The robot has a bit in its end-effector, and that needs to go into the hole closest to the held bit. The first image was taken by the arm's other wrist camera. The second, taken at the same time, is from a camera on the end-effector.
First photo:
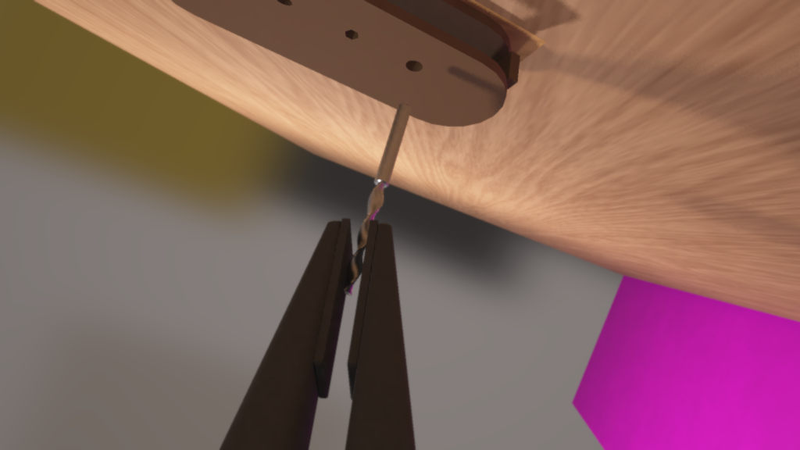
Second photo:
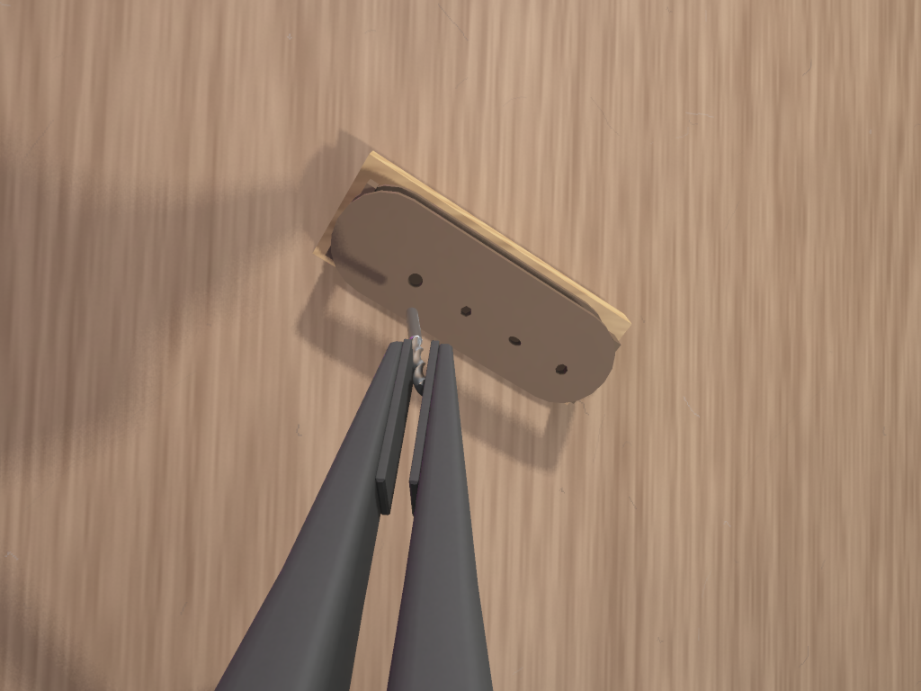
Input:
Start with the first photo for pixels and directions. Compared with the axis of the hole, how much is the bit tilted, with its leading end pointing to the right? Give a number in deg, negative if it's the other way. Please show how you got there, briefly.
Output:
Leading end at [405, 107]
30 mm back along its center line: [371, 215]
If it were straight, that would be at [384, 217]
The difference has a component of 13.5 px to the left
At about 4.47 px/mm, that's 13.5 / 4.47 = 3.0 mm
Its rear end leans asin(3.0 / 30) = 6° that way, so its leading end points to the right
Answer: 6

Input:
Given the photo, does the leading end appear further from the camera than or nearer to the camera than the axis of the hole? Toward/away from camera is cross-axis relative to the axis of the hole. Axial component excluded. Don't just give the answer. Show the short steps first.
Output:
The first photo: leading end at [405, 107], hole at [414, 66]
The second photo: leading end at [411, 312], hole at [415, 280]
Let g be the gap along the axis, d the offset away from the first photo's camera, and s the offset to the right in the first photo
s ≈ -0.4 mm
In the first photo it looks 9.9 mm out along the axis: 0.78 g + 0.62 d = 9.9
In the second photo it looks 9.0 mm out along the axis: 0.29 g - 0.96 d + 0.05 s = 9.0
Solving: g = 16.3 mm, d = -4.5 mm
Answer: Nearer
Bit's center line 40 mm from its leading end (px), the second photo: [419, 372]
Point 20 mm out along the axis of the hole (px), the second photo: [411, 301]
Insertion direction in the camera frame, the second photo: [-0.01, -0.38, 0.92]
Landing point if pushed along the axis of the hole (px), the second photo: [414, 295]
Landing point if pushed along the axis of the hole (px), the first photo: [414, 54]
